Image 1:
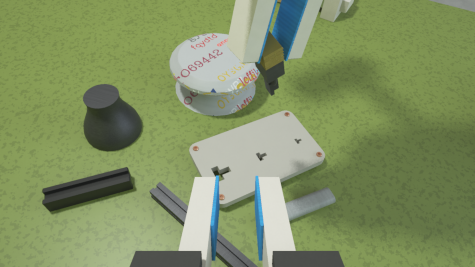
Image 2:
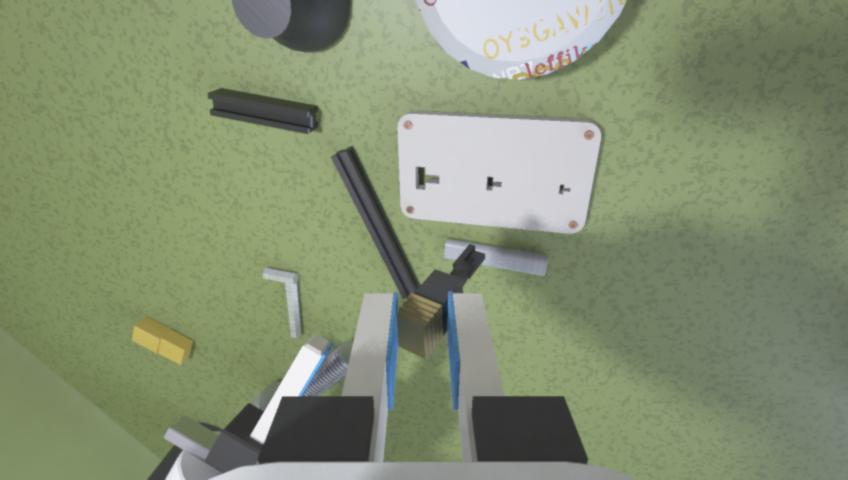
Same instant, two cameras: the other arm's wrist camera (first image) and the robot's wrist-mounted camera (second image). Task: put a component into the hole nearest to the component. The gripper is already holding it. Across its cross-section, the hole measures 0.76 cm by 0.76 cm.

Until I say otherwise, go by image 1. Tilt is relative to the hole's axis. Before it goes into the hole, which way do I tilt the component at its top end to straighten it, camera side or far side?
Far side
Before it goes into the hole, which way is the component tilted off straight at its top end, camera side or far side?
Camera side
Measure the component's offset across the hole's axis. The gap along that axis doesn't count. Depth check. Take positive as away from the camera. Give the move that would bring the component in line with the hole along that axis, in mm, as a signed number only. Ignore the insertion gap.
-1.1
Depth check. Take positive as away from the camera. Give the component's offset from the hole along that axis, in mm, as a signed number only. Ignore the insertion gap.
+1.1
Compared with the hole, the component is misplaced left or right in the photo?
Left
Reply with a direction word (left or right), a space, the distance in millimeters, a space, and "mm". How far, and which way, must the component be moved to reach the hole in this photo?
right 1.0 mm
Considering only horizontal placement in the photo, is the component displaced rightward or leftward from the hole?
It's displaced leftward.
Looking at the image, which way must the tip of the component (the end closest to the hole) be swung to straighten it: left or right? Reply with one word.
left
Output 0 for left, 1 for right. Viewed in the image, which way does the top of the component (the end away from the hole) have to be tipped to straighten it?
1
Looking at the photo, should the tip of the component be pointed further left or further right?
It should be pointed further left.
